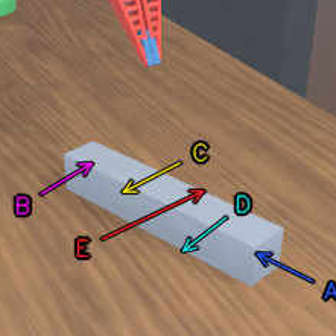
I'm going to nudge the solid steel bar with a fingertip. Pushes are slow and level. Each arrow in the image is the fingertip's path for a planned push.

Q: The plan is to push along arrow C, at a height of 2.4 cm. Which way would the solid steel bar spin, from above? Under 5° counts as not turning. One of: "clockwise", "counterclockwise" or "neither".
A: counterclockwise
